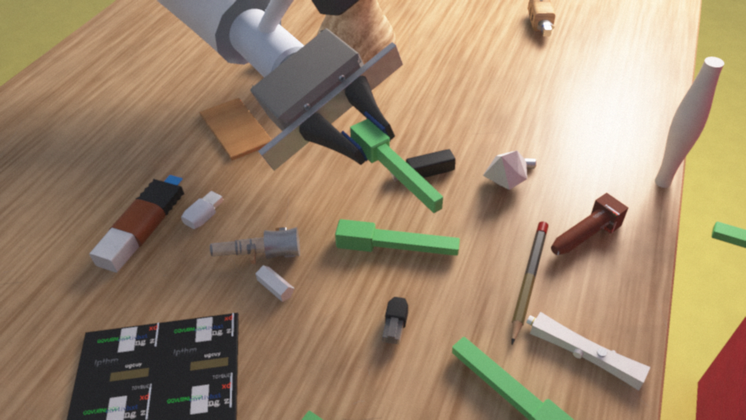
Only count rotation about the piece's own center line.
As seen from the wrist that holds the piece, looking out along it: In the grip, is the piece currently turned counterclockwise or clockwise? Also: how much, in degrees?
20° counterclockwise

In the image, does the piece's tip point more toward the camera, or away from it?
Toward

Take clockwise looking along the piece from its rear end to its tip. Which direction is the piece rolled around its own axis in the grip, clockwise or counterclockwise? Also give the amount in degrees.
20° counterclockwise

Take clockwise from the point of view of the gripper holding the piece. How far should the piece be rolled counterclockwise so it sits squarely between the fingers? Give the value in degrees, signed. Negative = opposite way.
-20

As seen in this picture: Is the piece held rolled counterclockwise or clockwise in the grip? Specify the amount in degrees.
20° clockwise
